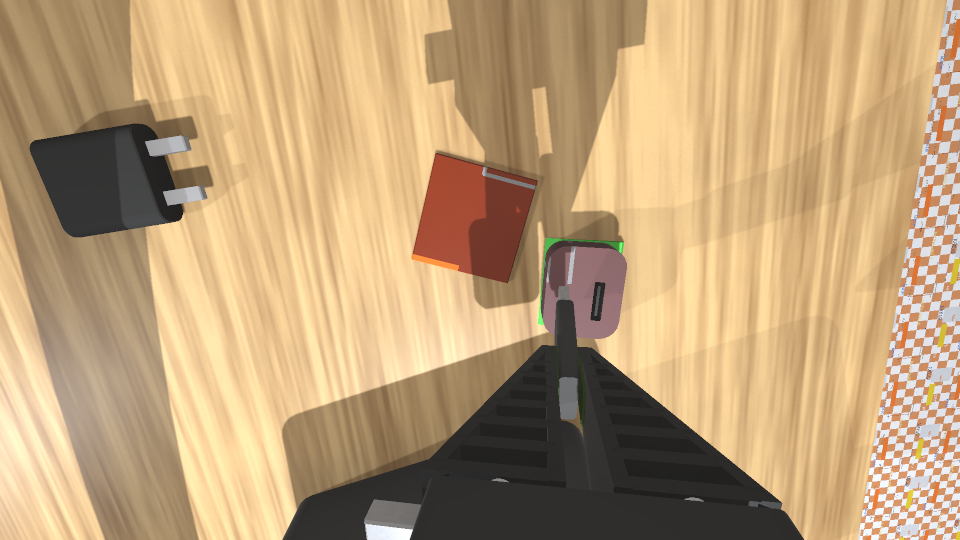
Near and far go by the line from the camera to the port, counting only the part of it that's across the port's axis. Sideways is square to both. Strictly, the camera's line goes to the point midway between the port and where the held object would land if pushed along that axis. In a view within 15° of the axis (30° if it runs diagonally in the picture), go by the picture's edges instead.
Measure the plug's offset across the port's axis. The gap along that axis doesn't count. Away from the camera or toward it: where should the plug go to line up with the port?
Away from it
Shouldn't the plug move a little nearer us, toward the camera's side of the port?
No
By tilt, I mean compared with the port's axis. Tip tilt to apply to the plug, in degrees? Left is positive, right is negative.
+13°
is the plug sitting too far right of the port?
no
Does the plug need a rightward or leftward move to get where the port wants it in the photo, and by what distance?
Rightward, 14 mm
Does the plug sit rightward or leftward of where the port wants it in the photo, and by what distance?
Leftward, 14 mm
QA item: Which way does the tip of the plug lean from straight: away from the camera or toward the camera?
The tip leans 16° toward the camera.
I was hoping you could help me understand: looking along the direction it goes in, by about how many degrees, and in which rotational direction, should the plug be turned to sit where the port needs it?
5° clockwise
